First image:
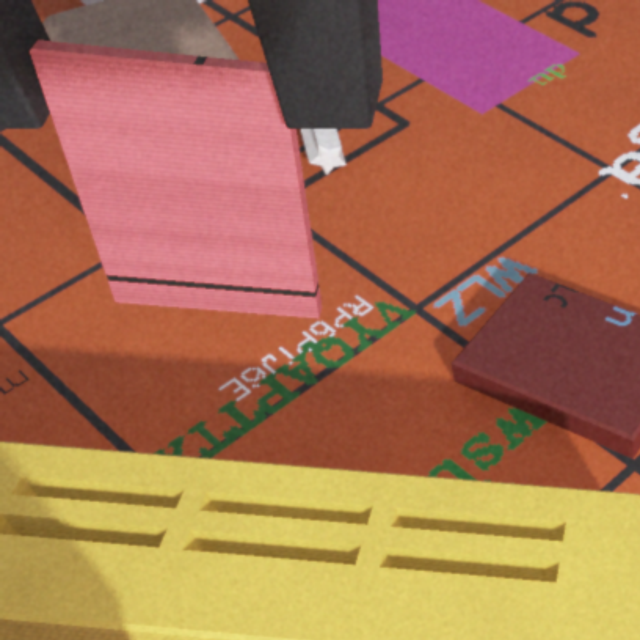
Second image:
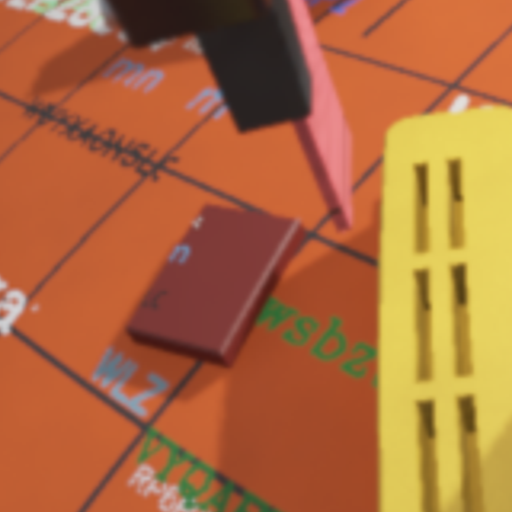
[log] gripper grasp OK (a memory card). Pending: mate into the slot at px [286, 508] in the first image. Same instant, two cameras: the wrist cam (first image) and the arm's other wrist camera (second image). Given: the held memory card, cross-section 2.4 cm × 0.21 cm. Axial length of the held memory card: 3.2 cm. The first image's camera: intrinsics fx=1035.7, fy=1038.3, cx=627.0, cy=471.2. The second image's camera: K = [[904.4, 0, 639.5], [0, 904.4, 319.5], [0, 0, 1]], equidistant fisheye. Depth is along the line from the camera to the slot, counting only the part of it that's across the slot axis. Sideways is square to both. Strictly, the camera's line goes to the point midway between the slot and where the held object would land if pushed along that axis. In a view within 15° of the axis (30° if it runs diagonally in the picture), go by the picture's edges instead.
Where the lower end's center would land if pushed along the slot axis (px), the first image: (296, 479)
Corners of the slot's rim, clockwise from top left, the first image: (206, 491), (373, 505), (367, 525), (198, 510)
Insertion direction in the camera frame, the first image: [0.00, 0.59, 0.81]
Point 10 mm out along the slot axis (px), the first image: (267, 467)
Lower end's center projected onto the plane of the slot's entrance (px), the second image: (393, 325)
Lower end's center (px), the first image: (220, 305)
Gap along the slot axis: 0.036 m
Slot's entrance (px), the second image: (422, 322)
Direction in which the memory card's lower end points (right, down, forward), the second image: [0.10, 0.66, 0.74]
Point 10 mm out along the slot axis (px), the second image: (411, 287)
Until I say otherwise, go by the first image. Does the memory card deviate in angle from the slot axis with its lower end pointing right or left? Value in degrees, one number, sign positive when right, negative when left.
-8
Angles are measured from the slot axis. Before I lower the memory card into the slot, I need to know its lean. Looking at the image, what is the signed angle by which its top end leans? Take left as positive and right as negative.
-8°
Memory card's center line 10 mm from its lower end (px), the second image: (323, 126)
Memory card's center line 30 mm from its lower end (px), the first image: (164, 75)
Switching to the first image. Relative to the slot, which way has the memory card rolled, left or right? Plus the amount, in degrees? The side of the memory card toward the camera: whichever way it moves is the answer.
Right, 6°
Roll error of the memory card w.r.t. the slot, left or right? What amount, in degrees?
Right, 6°
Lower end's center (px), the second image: (344, 180)
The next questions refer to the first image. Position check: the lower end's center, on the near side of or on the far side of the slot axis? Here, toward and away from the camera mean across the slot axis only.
Far side
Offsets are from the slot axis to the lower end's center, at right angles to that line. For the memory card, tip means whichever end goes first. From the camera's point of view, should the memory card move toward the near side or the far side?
Toward the near side.
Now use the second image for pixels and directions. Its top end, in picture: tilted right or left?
left
